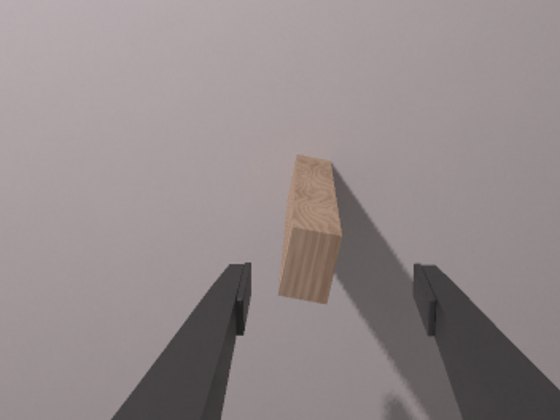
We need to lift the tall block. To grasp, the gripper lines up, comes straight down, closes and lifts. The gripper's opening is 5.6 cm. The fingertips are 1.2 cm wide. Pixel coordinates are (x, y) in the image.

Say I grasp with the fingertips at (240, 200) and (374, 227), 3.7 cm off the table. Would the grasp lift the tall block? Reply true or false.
true
